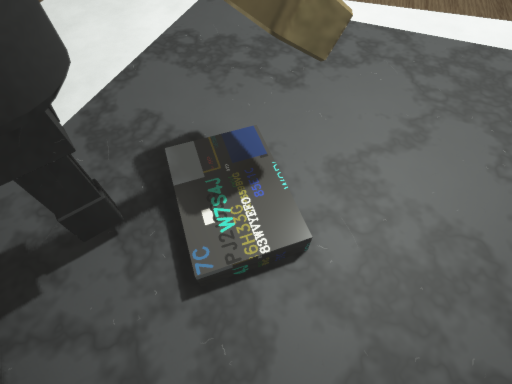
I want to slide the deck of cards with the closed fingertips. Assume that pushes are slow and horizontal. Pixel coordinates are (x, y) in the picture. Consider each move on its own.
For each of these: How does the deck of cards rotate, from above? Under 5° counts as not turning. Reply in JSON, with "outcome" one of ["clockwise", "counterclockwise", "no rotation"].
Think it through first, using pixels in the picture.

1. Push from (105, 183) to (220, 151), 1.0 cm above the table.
Center of mass: (232, 196)
Looking along the push, its line passes 3.6 cm left of the center of mass.
Pushing on the left turns it clockwise.
Answer: {"outcome": "clockwise"}

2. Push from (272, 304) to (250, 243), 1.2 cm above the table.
Center of mass: (232, 196)
The line of the push goes through the center of mass.
That leaves almost no lever to turn it.
Answer: {"outcome": "no rotation"}
